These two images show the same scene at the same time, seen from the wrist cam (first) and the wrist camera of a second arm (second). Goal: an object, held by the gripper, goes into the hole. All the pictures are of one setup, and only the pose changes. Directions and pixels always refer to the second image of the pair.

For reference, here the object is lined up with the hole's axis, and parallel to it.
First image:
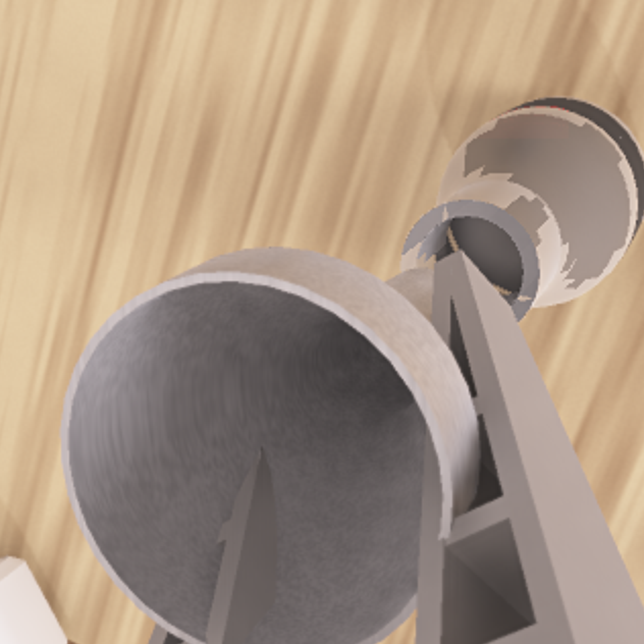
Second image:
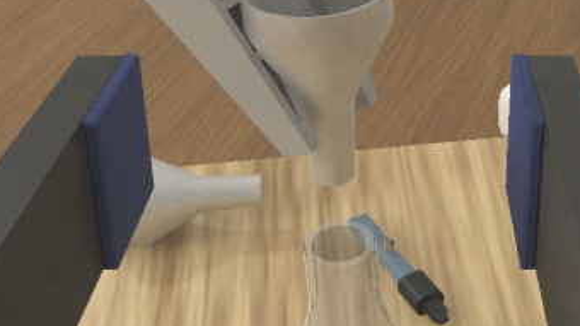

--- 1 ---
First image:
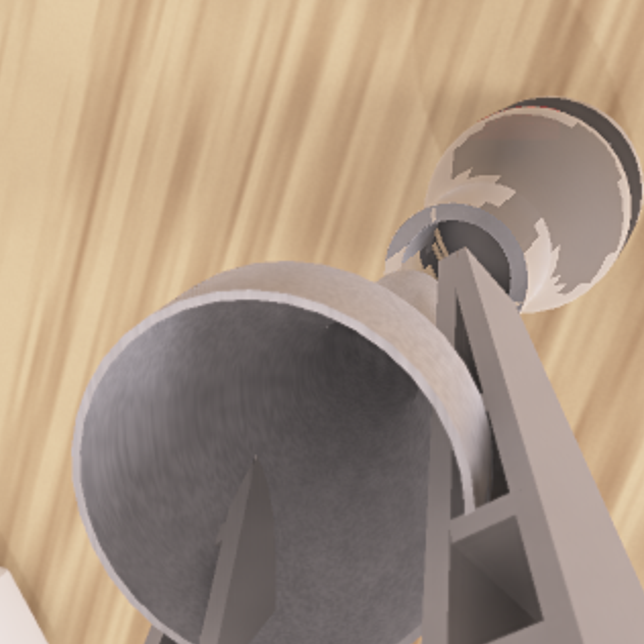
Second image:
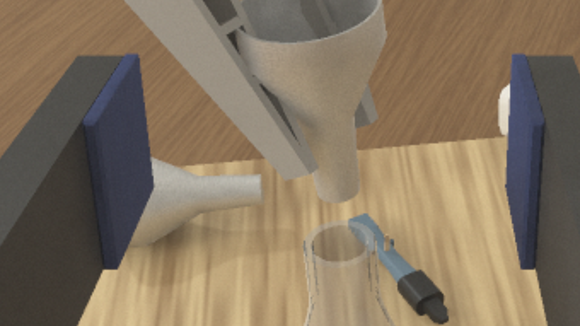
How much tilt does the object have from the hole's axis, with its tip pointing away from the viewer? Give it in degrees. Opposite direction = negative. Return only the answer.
0
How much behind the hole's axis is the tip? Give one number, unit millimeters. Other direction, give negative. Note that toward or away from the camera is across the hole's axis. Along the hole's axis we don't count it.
1
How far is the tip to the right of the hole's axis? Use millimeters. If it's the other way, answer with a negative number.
1
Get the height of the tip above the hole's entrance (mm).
18 mm

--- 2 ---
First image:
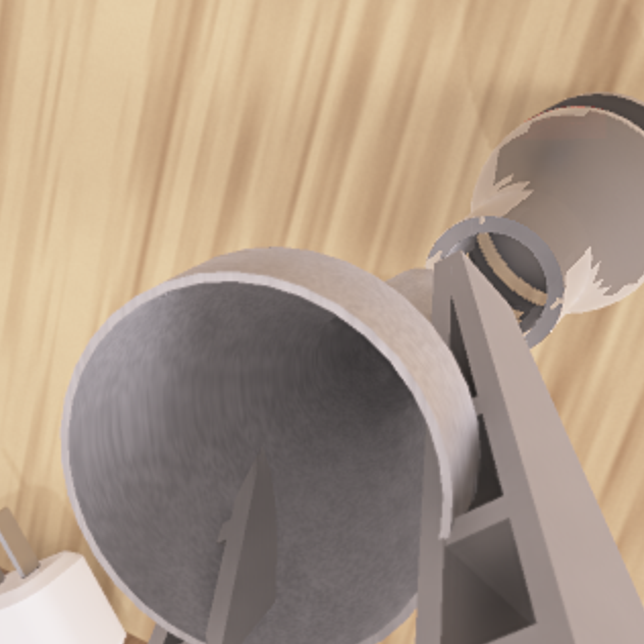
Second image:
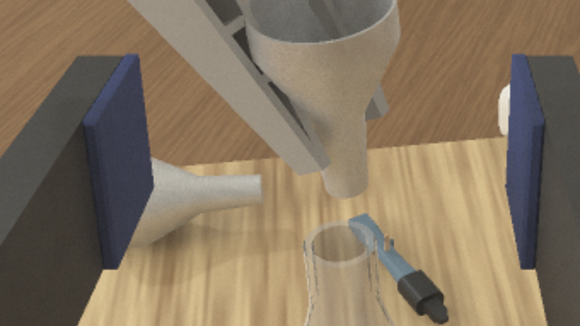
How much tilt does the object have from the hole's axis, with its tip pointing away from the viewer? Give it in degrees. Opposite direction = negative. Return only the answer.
3
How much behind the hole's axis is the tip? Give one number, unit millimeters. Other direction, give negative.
-1
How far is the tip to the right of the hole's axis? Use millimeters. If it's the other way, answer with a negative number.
3
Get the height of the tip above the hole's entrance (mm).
21 mm

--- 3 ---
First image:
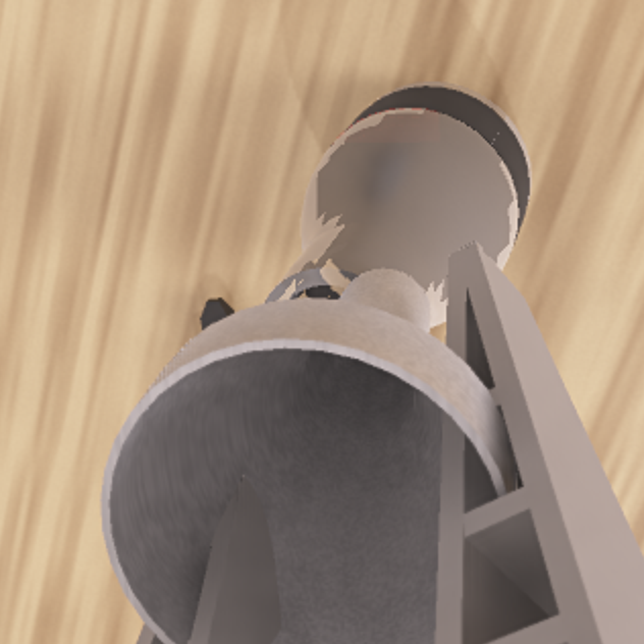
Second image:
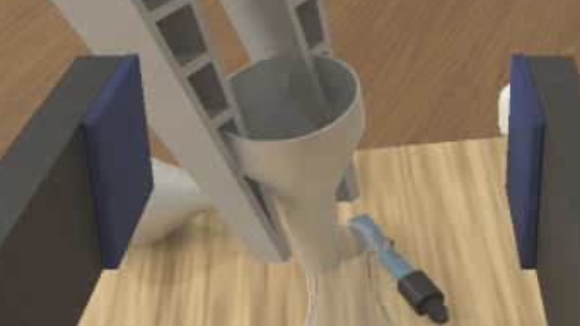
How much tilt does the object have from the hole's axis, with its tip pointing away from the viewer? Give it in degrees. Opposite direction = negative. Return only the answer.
4
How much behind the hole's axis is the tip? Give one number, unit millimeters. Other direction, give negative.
-7
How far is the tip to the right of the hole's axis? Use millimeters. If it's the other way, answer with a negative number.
-6
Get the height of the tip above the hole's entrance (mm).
1 mm

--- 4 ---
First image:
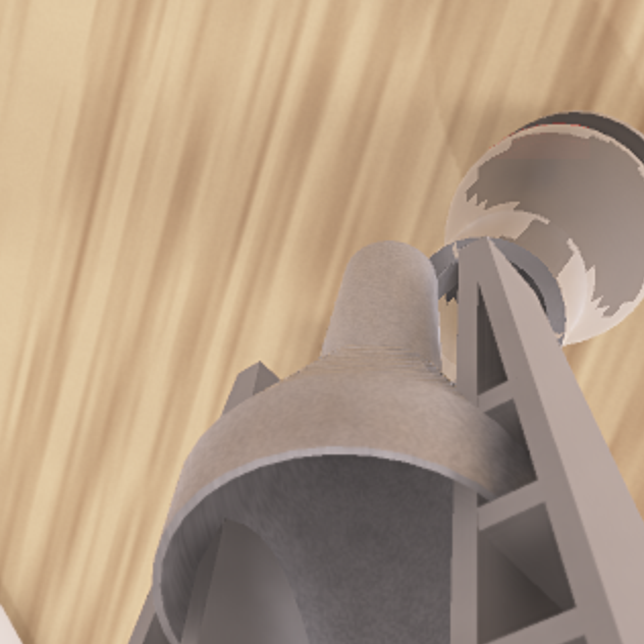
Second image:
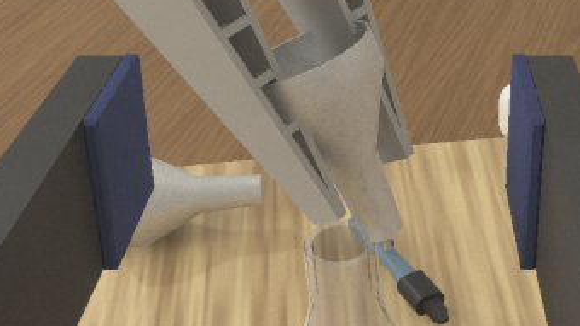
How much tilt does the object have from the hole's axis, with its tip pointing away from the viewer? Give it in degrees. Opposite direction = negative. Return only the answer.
-12
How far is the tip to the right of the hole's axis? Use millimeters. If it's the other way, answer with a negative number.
12
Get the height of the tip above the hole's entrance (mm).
4 mm

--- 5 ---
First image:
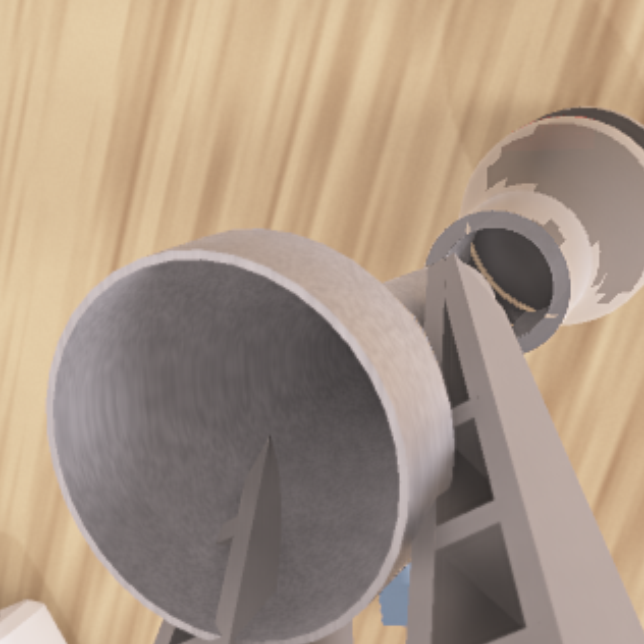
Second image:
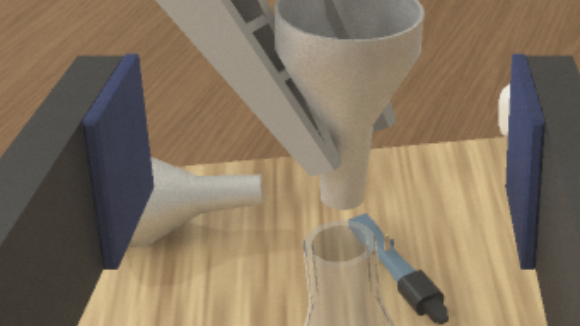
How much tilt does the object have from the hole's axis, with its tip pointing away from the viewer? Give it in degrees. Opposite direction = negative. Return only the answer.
-2
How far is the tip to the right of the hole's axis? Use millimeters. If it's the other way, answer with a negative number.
2
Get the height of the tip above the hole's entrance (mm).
16 mm
